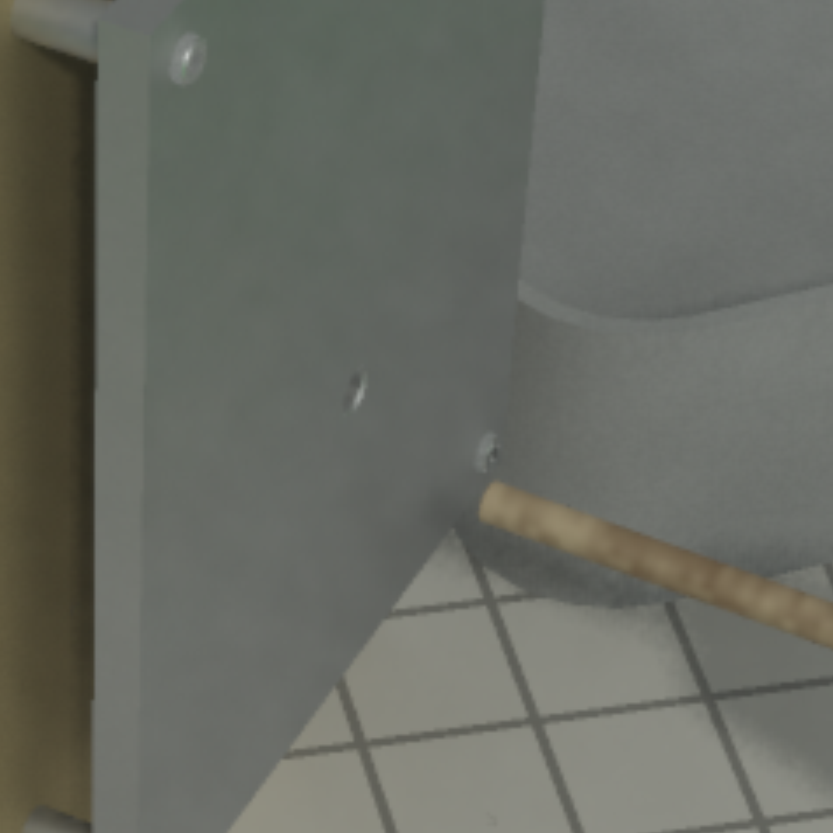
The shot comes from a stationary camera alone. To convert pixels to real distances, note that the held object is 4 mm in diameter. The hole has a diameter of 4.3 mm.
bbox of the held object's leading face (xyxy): [477, 479, 495, 520]
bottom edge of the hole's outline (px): [347, 412]
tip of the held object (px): [486, 500]
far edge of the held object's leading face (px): [491, 502]
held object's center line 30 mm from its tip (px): [787, 609]
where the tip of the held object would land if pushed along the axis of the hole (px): [333, 445]
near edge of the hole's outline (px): [348, 388]

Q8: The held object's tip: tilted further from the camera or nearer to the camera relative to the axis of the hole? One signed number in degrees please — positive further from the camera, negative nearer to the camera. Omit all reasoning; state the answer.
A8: -1

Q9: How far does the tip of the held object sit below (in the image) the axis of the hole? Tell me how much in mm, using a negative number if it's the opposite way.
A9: 5.5

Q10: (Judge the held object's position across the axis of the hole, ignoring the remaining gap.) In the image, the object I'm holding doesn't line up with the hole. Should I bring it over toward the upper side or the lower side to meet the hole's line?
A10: upper
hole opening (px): [355, 391]
